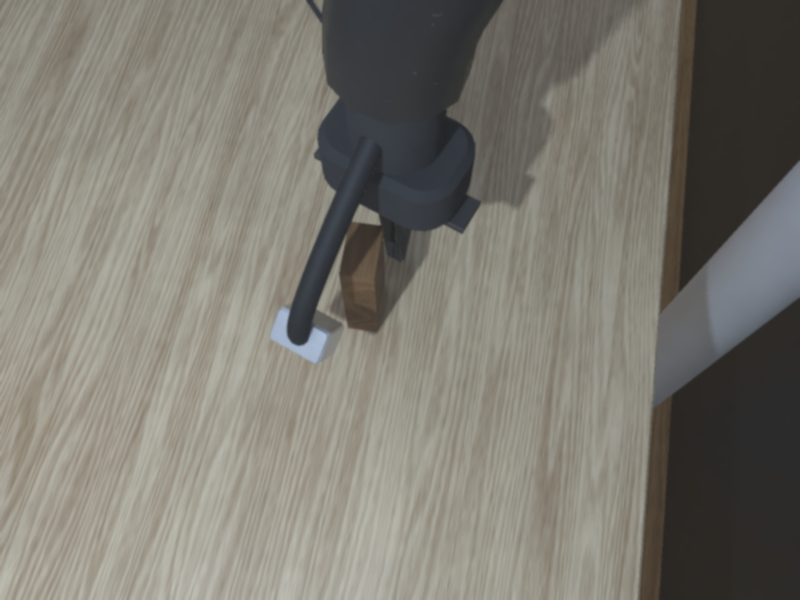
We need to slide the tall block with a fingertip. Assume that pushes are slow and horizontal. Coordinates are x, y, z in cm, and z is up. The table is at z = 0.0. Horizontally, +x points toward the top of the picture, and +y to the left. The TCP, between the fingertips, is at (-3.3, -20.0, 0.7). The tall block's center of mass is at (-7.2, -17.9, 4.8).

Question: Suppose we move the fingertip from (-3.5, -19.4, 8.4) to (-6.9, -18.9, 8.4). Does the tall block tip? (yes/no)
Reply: yes
